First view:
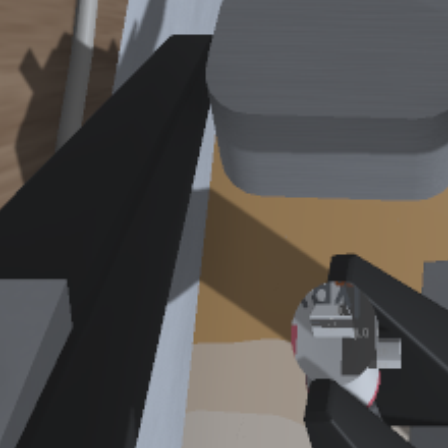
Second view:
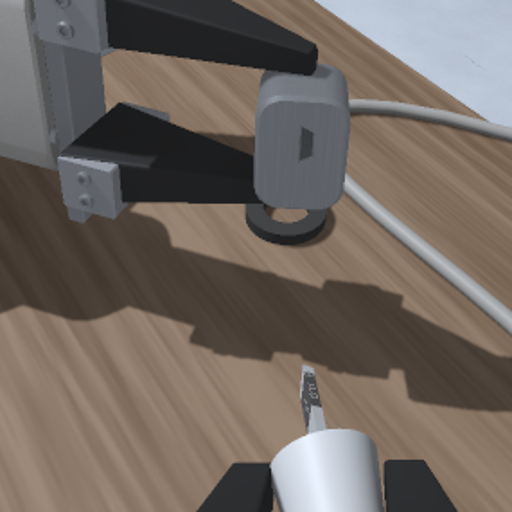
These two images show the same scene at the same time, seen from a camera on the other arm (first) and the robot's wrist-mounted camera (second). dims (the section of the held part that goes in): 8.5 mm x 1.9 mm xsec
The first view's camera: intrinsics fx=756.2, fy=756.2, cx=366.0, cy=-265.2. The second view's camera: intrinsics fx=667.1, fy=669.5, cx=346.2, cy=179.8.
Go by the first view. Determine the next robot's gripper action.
Swing the held part's back end 10 deg nearer to the camera, pivoting on its tip. Move the held part 8.2 mm to the right and 1.8 mm nearer to the camera. Then guide it straight in.
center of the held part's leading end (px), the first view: [330, 310]
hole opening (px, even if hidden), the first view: [369, 114]
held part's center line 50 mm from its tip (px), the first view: [341, 366]
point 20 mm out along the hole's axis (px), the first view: [370, 187]
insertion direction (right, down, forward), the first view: [-0.01, -0.86, -0.51]
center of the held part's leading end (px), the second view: [306, 378]
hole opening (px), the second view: [306, 145]
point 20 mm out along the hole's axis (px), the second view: [305, 192]
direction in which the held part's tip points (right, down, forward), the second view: [-0.21, -0.58, 0.79]
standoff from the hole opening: 65.5 mm
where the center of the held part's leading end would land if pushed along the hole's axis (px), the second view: [308, 172]
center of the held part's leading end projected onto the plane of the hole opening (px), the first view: [315, 107]
